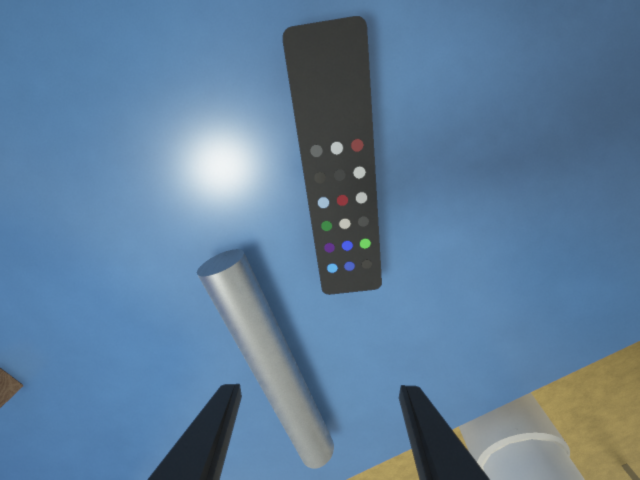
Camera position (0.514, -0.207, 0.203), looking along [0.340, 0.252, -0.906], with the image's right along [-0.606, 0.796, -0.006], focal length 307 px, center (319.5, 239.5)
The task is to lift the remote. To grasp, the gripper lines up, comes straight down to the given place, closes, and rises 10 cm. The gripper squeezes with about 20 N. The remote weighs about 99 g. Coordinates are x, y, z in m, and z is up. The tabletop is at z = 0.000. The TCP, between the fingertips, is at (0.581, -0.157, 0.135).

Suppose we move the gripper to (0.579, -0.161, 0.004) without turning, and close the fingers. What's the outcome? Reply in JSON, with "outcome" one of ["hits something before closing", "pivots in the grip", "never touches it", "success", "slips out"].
{"outcome": "hits something before closing"}

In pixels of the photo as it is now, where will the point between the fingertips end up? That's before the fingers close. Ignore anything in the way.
(318, 222)
